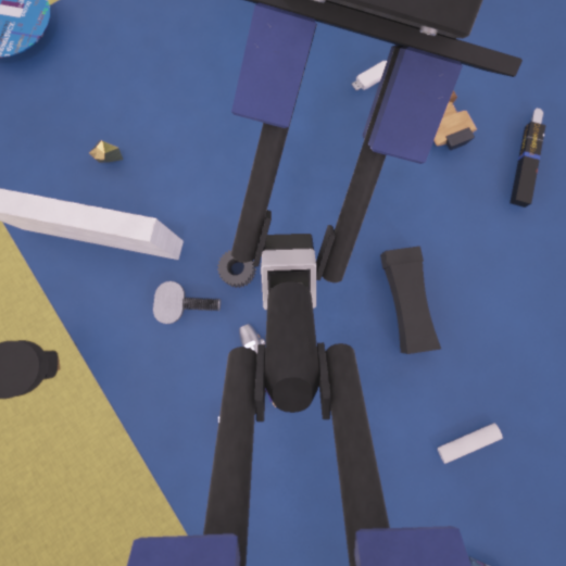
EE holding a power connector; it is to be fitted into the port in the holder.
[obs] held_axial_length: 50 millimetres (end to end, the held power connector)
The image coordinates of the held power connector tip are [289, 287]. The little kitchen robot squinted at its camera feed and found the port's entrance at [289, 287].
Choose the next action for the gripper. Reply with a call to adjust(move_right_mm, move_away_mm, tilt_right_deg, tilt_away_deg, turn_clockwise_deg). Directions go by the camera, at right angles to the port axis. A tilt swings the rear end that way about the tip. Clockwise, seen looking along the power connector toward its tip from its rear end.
adjust(0.0, 0.3, 0, 0, 0)
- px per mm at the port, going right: 2.7
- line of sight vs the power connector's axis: 36°
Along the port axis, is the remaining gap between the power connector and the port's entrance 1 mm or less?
yes
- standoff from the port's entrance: 0.2 mm
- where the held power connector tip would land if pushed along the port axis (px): [289, 287]
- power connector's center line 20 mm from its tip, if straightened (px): [290, 323]
